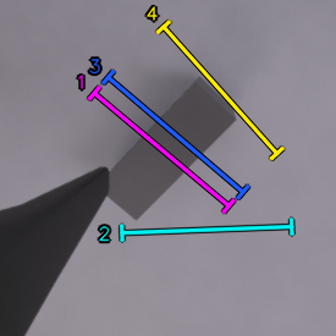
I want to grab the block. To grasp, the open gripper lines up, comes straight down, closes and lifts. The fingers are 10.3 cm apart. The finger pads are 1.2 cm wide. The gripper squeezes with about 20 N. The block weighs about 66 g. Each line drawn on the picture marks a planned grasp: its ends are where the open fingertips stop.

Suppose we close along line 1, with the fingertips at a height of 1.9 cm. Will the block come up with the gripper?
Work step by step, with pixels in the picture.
Open fingertips: (94, 93) and (228, 205)
Way in: clear.
The fingers overlap it by 1.2 cm from their tips.
Width at the pads: 2.9 cm
Once gripped, the pads press on it head-on.
Weight: about 66 g
Center of mass: (169, 145), 0.4 cm horizontally from the middle of where it's gripped
The pads can hold that.
Answer: Yes
